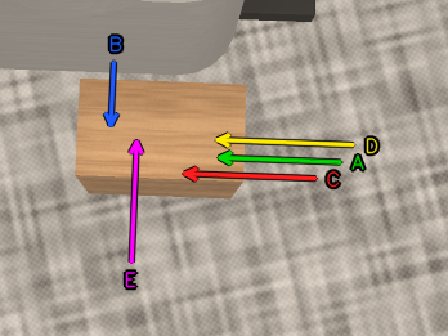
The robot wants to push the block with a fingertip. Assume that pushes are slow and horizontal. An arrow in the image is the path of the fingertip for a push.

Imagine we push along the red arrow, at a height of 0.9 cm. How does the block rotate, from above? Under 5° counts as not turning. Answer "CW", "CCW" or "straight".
CW
